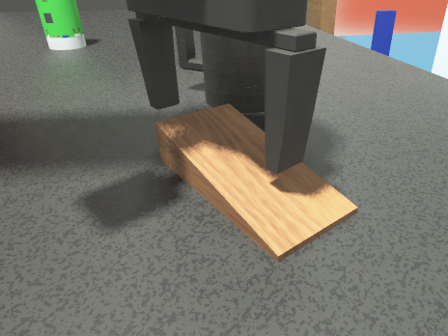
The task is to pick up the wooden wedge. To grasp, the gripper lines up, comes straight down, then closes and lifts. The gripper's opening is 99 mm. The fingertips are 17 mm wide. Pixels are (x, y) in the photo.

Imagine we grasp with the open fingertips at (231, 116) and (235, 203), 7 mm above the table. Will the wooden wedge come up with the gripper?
No
